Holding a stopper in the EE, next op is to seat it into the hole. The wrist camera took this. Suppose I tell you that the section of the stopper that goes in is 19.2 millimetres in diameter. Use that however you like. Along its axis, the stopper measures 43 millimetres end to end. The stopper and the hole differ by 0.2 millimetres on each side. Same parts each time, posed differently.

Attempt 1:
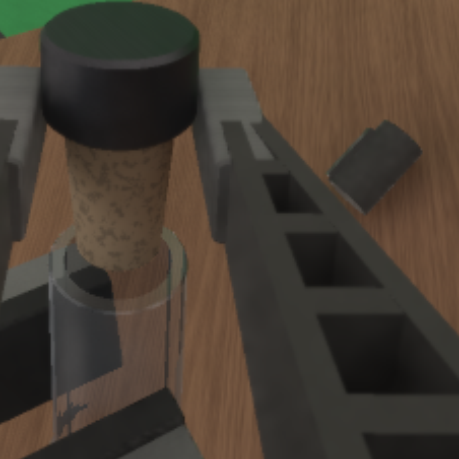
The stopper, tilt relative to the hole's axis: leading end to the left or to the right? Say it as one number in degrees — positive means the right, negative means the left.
0
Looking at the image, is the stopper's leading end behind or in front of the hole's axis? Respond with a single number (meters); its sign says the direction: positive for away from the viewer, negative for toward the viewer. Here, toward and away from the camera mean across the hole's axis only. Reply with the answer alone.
+0.004
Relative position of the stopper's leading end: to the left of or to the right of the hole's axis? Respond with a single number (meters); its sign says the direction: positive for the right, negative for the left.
0.000
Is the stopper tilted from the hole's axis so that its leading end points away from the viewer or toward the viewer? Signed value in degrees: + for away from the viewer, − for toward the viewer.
0

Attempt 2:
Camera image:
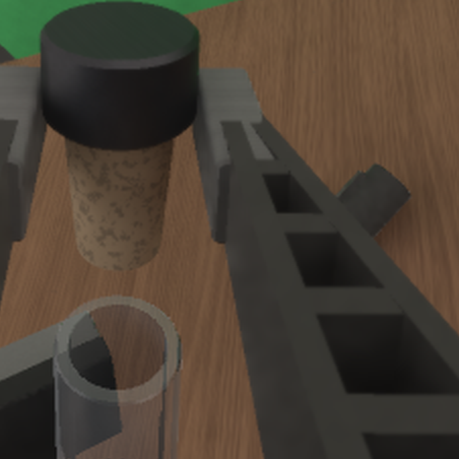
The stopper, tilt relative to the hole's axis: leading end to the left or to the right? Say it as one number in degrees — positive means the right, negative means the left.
0
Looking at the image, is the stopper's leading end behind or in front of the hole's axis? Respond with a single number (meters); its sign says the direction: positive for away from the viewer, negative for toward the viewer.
0.000
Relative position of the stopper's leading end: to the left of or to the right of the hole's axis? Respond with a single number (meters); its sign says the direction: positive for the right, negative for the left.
0.000
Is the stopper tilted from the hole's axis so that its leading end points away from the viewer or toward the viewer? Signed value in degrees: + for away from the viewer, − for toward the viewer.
0

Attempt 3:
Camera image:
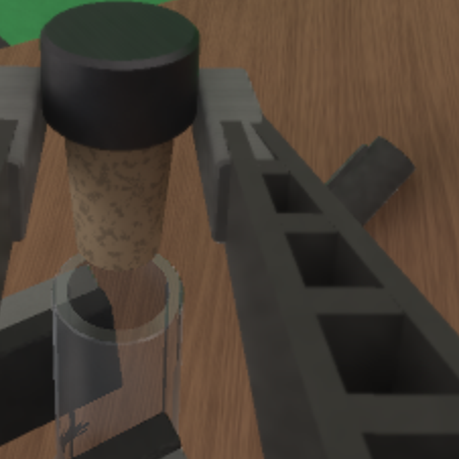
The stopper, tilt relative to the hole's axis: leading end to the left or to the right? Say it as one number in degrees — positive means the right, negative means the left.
0
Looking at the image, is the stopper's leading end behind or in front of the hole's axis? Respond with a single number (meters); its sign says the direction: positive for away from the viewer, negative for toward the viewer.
0.000
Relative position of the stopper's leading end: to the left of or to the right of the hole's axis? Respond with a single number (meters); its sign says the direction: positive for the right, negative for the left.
0.000
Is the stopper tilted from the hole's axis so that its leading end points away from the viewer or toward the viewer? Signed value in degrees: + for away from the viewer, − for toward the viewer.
0

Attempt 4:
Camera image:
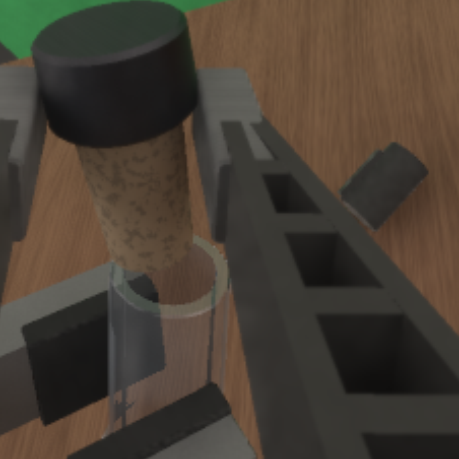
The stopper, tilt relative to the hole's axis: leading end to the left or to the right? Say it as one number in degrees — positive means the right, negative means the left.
+11
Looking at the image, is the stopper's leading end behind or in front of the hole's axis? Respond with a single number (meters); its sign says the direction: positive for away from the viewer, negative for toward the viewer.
-0.012
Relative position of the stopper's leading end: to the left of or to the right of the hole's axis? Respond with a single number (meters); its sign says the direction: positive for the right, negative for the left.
-0.004
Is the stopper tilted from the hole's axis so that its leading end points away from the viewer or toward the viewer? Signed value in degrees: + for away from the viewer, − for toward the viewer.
-1
